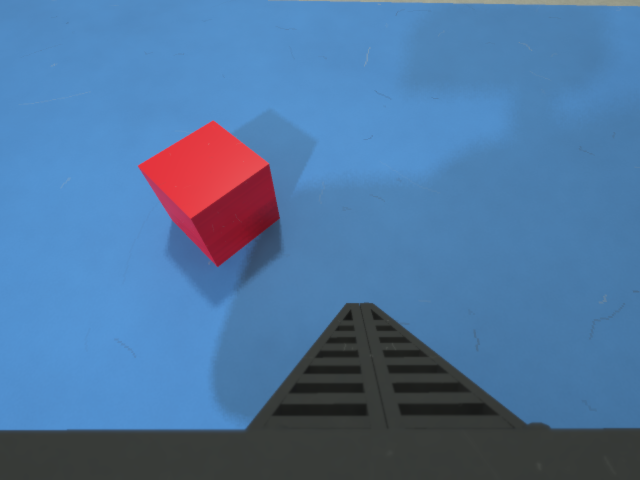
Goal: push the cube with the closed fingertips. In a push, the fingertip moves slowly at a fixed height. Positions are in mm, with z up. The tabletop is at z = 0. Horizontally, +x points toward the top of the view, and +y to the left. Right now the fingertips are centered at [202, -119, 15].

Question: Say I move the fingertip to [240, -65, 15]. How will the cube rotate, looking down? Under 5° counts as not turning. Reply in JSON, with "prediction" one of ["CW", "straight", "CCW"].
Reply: {"prediction": "CW"}
